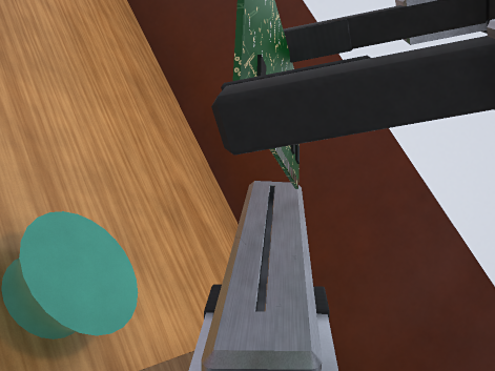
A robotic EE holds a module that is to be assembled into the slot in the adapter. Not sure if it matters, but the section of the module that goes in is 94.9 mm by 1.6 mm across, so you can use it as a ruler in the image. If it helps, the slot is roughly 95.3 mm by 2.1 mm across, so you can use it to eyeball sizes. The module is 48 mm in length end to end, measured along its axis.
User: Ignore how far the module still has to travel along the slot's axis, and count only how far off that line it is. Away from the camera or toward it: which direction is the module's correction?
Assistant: Away from the camera.
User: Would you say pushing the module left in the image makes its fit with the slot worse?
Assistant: No
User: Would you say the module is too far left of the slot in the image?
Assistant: No
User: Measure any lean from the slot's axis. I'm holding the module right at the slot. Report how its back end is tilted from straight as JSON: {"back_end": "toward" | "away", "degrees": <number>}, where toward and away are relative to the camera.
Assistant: {"back_end": "away", "degrees": 31}
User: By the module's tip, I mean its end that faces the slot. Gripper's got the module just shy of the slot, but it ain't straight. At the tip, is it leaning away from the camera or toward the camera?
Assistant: Toward
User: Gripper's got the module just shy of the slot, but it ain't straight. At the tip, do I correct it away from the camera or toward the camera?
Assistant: Away
